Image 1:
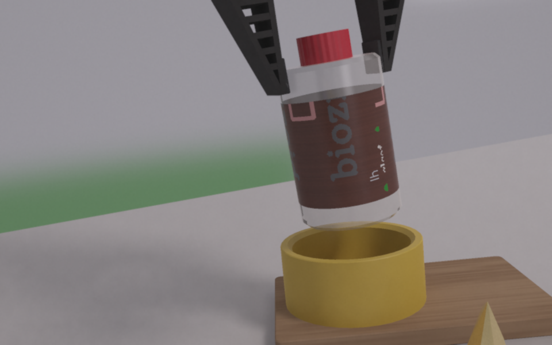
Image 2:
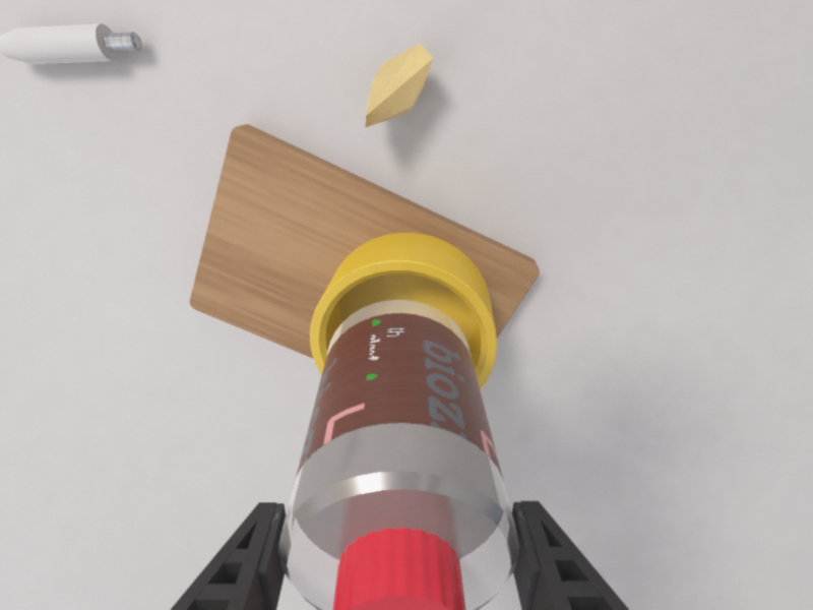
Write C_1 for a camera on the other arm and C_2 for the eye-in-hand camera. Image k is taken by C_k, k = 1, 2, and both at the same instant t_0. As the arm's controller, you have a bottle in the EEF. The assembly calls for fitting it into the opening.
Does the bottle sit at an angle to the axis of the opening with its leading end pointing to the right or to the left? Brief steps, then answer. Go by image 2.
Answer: Leading end at (398, 360)
50 mm back along its center line: (399, 481)
If it were straight, that would be at (378, 481)
The difference has a component of 20.4 px to the right
At about 4.37 px/mm, that's 20.4 / 4.37 = 4.7 mm
Its rear end leans asin(4.7 / 50) = 5° that way, so its leading end points to the left
Answer: Left
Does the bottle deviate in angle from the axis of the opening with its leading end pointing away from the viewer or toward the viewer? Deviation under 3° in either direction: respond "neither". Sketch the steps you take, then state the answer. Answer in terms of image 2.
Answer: Leading end at (398, 360)
50 mm back along its center line: (399, 481)
If it were straight, that would be at (378, 481)
The difference has a component of 2.5 px toward the viewer
At about 3.11 px/mm, that's 2.5 / 3.11 = 0.8 mm
Its rear end leans asin(0.8 / 50) = 1° that way, so its leading end points away from the viewer
Answer: neither
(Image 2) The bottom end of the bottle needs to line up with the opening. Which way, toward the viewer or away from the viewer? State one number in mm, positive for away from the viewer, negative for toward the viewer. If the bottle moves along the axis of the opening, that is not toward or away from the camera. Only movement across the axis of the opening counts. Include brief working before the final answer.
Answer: Image 2: leading end at (398, 360), opening at (402, 348)
Image 1: leading end at (351, 215), opening at (350, 239)
Let g be the gap along the axis, d the offset away from image 2's camera, and s the offset to the right in image 2
s ≈ -0.4 mm
In image 2 it looks 4.0 mm out along the axis: 0.54 g + 0.84 d = 4.0
In image 1 it looks 11.0 mm out along the axis: 0.96 g + 0.26 d - 0.11 s = 11.0
Solving: g = 12.3 mm, d = -3.1 mm
Answer: 3.1
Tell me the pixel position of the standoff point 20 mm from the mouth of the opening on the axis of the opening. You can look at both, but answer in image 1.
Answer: (347, 197)
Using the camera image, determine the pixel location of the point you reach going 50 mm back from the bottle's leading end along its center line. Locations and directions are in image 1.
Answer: (334, 108)
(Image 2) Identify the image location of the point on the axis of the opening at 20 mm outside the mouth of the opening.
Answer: (396, 382)
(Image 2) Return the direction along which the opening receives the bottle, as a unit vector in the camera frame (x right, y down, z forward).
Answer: [0.08, -0.46, 0.88]
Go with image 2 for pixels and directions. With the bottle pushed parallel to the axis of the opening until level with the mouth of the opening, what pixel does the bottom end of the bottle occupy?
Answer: (402, 341)
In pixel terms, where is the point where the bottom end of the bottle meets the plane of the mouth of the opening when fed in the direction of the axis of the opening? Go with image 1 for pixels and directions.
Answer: (353, 240)
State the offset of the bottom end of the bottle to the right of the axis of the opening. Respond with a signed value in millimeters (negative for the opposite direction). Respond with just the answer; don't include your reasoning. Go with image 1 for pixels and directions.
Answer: 1.5
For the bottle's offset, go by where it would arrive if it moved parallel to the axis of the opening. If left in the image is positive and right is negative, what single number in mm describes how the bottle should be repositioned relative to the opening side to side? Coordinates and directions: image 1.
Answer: +1.5 mm
